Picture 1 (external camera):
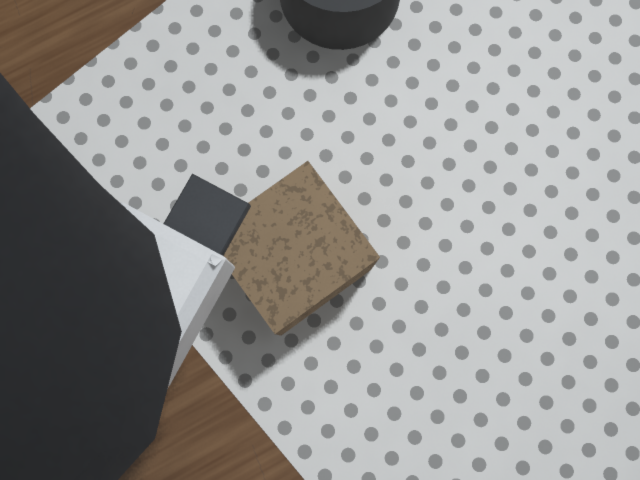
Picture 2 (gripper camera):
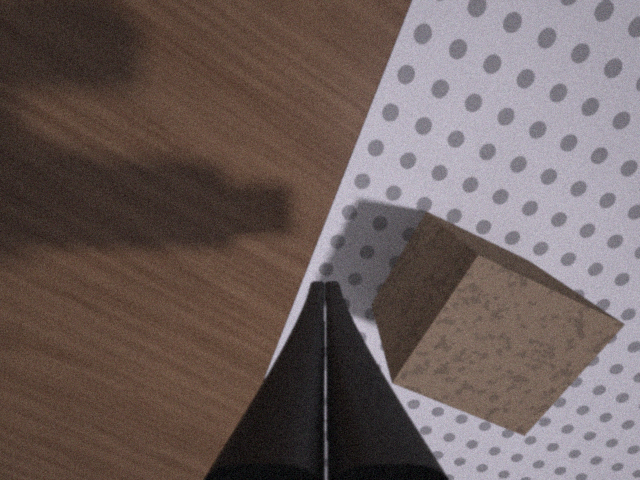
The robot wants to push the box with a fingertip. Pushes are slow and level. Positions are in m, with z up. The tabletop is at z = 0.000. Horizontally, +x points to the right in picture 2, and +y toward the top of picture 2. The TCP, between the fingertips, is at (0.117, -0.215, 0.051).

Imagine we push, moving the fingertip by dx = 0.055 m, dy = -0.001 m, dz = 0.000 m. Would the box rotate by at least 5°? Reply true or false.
true

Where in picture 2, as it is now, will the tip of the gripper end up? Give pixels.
(477, 287)

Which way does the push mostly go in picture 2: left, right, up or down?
right

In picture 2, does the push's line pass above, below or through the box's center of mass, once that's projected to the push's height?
Above it

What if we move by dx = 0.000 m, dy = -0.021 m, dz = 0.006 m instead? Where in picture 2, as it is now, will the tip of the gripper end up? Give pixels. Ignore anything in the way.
(324, 346)

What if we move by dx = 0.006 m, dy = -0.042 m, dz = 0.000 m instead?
(338, 380)

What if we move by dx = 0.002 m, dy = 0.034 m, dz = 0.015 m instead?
(334, 203)
